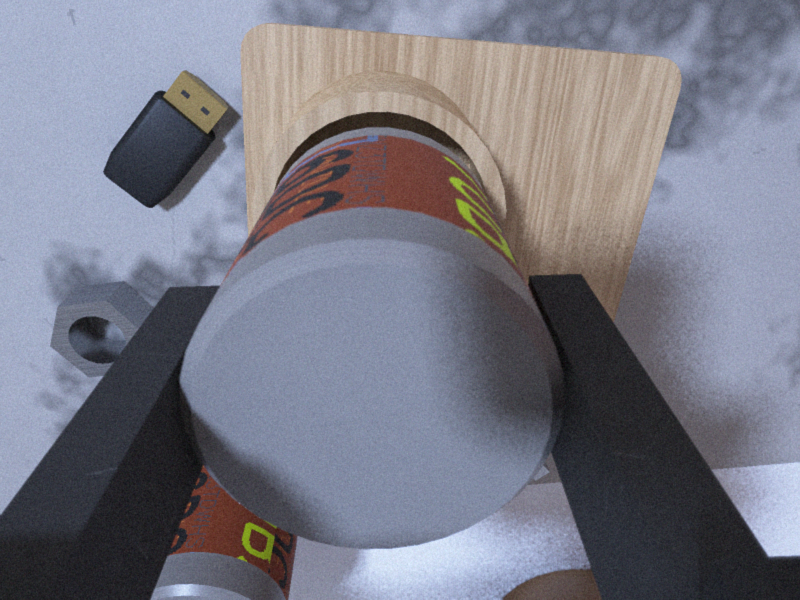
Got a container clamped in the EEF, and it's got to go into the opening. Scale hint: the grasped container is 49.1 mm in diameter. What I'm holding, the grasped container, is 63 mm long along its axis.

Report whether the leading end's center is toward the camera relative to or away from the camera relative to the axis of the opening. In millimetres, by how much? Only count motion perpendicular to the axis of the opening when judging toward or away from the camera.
Away, 0.5 mm
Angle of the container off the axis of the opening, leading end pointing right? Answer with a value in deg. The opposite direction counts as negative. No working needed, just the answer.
1
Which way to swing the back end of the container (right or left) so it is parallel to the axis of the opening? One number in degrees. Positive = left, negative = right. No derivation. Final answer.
-1
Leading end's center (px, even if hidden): (380, 239)
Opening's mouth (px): (380, 223)
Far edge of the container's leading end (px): (381, 327)
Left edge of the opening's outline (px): (271, 224)
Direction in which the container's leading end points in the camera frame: [-0.01, -0.47, 0.88]
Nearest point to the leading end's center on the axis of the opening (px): (380, 237)
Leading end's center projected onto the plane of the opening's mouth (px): (380, 225)
